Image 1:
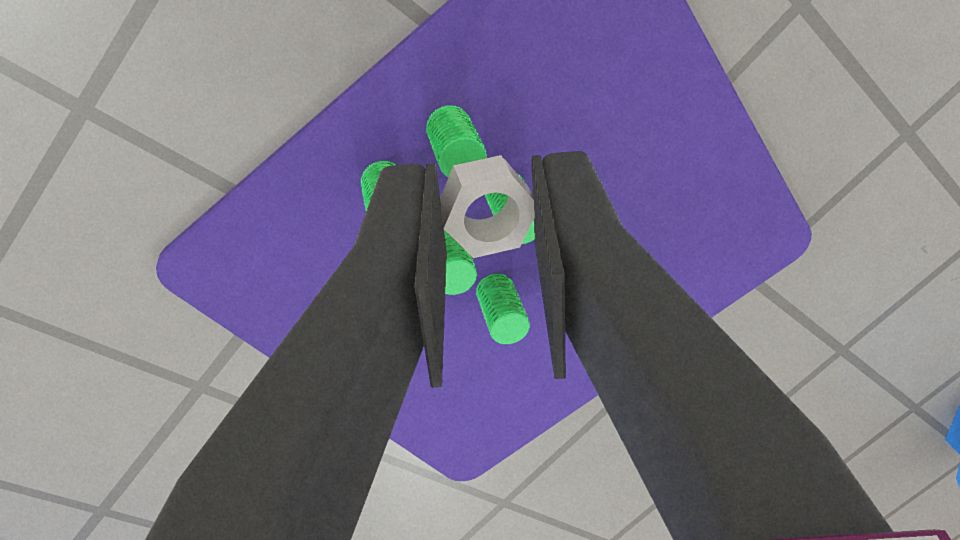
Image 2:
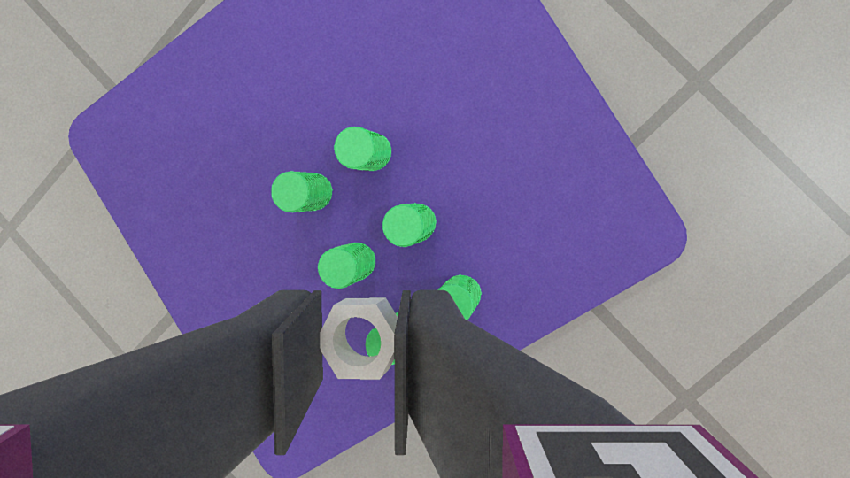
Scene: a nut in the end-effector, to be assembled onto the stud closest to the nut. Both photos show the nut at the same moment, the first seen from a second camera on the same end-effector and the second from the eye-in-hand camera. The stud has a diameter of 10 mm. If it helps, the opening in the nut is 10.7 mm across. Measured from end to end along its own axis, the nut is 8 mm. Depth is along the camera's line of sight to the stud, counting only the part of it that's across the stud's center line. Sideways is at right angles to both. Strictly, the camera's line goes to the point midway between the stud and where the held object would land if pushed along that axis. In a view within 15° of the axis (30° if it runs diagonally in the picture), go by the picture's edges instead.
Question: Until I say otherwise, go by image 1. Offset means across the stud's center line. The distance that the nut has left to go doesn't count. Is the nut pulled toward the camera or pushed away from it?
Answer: pushed
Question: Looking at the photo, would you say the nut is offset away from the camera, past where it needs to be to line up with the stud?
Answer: Yes
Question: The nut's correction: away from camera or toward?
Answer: Toward the camera.
